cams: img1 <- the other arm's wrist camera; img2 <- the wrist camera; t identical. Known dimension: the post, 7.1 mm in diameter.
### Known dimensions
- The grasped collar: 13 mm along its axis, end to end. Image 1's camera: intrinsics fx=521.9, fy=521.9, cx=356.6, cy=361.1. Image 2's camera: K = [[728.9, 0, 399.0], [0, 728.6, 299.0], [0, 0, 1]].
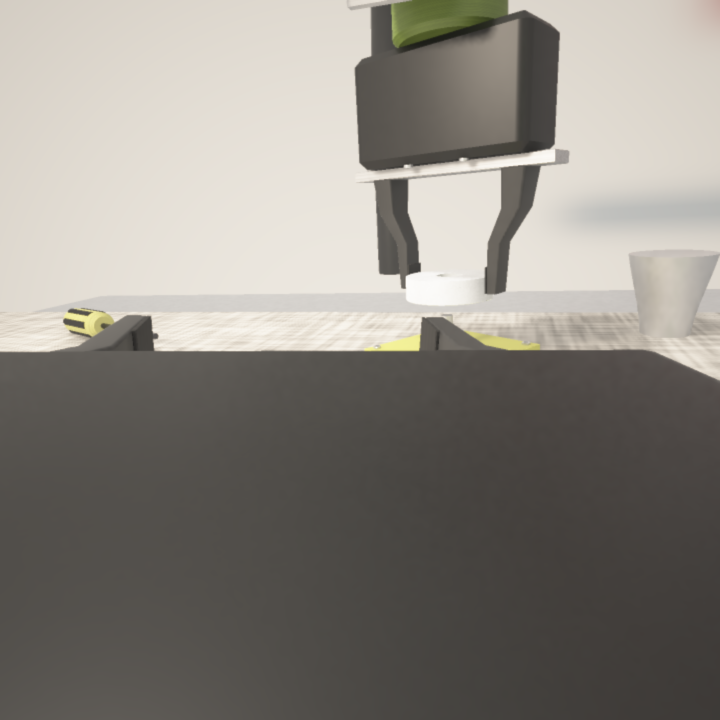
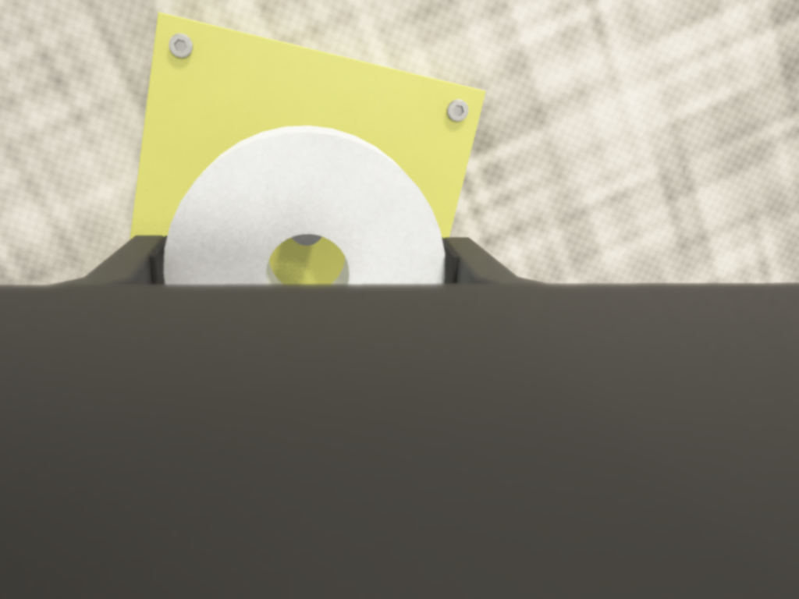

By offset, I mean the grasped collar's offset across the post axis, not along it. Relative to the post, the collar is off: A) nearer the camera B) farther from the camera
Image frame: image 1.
B
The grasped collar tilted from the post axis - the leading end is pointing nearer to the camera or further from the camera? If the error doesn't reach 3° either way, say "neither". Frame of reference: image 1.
neither
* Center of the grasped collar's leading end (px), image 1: [449, 297]
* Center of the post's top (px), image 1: [446, 315]
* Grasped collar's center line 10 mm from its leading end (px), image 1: [449, 280]
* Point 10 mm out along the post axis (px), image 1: [446, 297]
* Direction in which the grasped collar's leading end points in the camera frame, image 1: [0.06, 0.96, 0.28]
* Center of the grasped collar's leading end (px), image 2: [307, 256]
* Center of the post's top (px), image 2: [306, 228]
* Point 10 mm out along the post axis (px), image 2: [307, 240]
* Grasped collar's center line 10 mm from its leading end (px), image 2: [307, 269]
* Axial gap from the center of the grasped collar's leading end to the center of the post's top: 9.6 mm
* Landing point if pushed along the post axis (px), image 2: [306, 244]
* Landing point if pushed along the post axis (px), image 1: [449, 313]
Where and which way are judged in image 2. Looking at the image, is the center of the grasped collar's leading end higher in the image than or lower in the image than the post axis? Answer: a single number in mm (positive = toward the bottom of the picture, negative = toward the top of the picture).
3.3
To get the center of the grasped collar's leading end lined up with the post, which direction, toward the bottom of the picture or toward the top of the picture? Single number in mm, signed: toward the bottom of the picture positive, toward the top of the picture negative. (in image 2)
-3.3
